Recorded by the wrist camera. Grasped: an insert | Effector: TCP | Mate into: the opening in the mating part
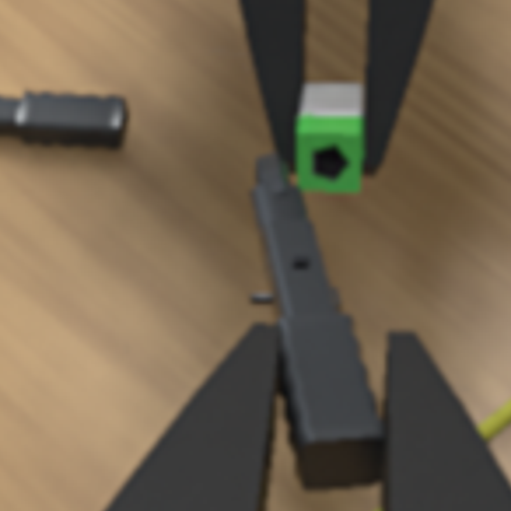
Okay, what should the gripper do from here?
Tilt the insert's back end 13° left and 11° toward the camera, pivoting on its tip. Turn it 2° counterclockwise, as seen from its back end. Shift the insert 8 mm right and 1 mm toward the camera. Then push it straight in.
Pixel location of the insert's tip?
(268, 165)
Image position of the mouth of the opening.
(328, 162)
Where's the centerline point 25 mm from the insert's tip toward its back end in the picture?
(294, 270)
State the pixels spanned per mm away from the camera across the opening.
6.6
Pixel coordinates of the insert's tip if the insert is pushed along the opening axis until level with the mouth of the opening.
(269, 163)
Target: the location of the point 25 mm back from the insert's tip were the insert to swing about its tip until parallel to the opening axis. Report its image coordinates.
(255, 236)
